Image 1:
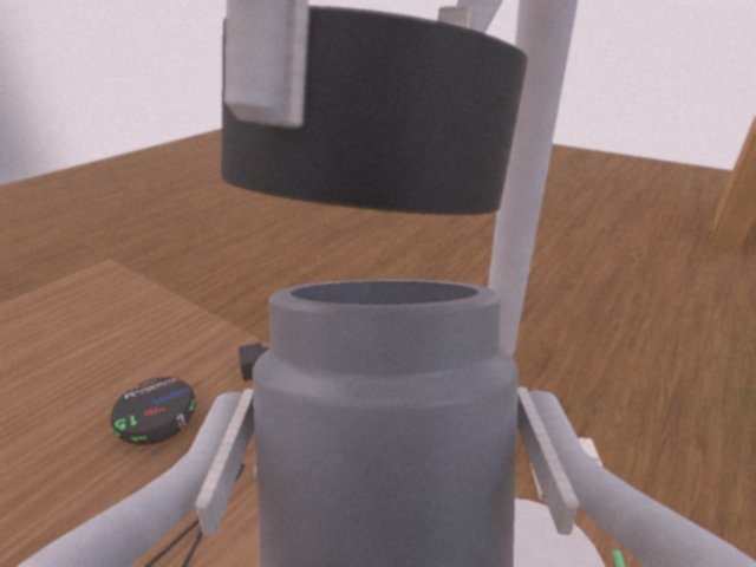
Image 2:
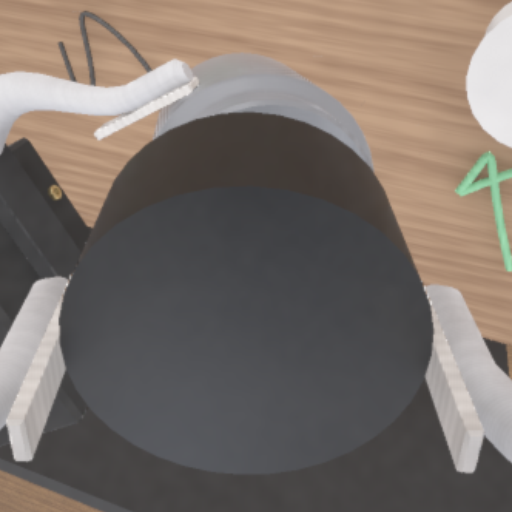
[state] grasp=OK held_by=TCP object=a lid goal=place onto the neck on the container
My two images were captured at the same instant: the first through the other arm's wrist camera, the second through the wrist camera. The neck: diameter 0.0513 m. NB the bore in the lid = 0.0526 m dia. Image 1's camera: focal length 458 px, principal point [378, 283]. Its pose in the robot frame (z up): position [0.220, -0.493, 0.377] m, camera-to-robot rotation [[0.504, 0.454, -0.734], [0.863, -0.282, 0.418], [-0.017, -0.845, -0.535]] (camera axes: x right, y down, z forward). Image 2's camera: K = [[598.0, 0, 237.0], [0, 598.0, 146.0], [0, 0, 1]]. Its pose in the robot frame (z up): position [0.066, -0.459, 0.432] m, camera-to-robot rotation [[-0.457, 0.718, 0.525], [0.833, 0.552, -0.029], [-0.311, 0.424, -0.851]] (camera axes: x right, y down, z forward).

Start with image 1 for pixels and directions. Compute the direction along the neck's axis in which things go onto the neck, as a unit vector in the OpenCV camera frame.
[0.01, 0.99, 0.11]

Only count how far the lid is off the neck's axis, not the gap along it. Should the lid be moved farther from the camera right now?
Yes

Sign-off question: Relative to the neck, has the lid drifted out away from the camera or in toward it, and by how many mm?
In toward the camera, 6 mm

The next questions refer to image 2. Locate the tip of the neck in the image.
[269, 211]

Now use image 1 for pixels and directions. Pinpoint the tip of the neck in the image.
[384, 290]

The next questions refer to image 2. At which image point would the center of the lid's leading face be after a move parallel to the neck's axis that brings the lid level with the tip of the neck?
[237, 209]

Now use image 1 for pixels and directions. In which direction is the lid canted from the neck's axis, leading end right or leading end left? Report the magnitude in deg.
left, 7°

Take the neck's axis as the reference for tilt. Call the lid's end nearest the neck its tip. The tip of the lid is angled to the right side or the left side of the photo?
It is angled to the left side.

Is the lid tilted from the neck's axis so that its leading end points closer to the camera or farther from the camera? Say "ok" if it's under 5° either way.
farther

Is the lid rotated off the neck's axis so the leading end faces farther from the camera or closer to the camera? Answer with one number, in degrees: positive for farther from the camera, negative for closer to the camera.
11

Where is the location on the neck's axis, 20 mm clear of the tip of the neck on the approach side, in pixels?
[383, 201]

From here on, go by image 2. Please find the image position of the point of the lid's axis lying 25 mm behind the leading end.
[245, 342]

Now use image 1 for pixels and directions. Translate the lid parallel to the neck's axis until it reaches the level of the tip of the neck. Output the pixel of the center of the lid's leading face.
[364, 294]

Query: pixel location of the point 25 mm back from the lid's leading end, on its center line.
[376, 59]

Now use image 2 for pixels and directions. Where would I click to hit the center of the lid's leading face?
[246, 248]

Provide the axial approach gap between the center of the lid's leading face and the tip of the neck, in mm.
22 mm

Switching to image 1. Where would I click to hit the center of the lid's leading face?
[363, 190]

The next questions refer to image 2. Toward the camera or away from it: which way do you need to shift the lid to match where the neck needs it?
Away

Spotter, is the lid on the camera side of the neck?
Yes
